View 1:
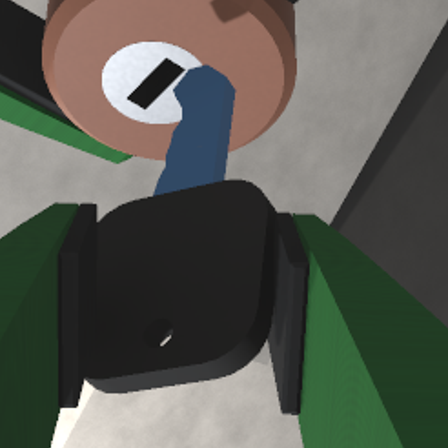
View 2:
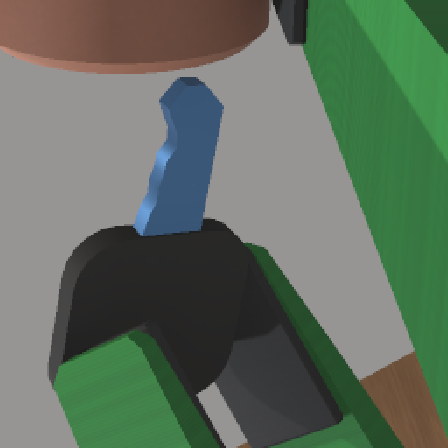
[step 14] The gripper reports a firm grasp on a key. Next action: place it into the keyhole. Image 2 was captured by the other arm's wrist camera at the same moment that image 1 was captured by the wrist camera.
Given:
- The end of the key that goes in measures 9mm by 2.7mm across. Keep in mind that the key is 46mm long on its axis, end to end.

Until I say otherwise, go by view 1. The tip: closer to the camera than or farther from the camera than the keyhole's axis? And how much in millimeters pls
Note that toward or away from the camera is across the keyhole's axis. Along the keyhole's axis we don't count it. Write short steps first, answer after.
View 1: tip at (203, 73), keyhole at (155, 84)
View 2: tip at (192, 81), keyhole at (108, 33)
Let g be the gap along the axis, d the offset away from view 1's camera, and s the offset to the right in view 1
s ≈ 6.4 mm
In view 1 it looks -1.9 mm out along the axis: 0.67 g + 0.75 d - 0.02 s = -1.9
In view 2 it looks 6.1 mm out along the axis: 0.95 g - 0.18 d - 0.25 s = 6.1
Solving: g = 6.5 mm, d = -8.2 mm
So: Closer, 8.2 mm
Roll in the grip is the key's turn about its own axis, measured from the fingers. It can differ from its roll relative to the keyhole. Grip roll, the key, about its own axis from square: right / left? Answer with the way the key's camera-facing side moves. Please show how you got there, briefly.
Across its tip, its midline runs from (194, 75) to (212, 71)
Square in the fingers, that would run from (192, 72) to (213, 74)
So it's rolled about 29° left
So: Left
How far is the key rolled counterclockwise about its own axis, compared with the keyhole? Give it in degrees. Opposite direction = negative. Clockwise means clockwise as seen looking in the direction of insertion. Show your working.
Across its tip, its midline runs from (194, 75) to (212, 71)
Matched to the keyhole, that would run from (196, 78) to (209, 68)
So it's rolled about 25° clockwise
So: -25
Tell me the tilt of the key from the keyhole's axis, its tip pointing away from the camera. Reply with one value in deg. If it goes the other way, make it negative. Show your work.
Tip at (203, 73)
30 mm back along its center line: (176, 262)
If it were straight, that would be at (199, 244)
The difference has a component of 21.3 px farther from the camera
At about 5.49 px/mm, that's 21.3 / 5.49 = 3.9 mm
Its tail end leans asin(3.9 / 30) = 7° that way, so its tip points closer to the camera
So: -7
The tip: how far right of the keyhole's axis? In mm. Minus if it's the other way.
+6.4
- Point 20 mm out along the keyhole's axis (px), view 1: (150, 188)
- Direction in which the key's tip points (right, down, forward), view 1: [0.07, -0.89, 0.46]
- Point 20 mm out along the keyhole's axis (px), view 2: (109, 183)
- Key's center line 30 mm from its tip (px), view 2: (154, 292)
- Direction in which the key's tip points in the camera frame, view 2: [0.18, -0.94, -0.28]
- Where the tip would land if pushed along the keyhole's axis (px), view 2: (192, 31)
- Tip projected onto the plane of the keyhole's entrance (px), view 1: (203, 40)
